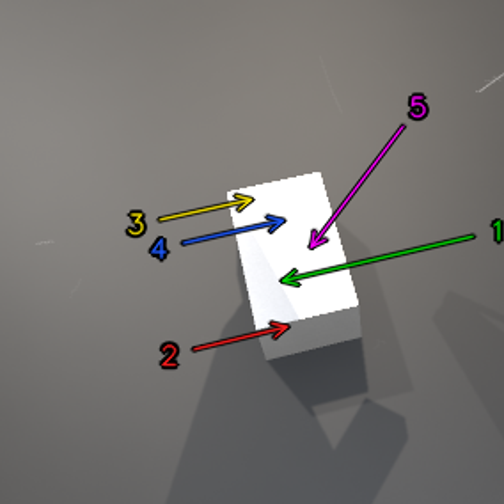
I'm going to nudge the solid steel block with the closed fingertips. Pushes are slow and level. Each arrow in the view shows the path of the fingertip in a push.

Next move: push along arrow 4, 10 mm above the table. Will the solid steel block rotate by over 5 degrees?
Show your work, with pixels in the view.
The push goes from (183, 243) to (282, 220).
In the view, it goes mostly right.
The center of mass is at (293, 263).
The push's line passes above the center of mass.
Pushing right, above the center of mass, turns it clockwise.
Answer: Yes.
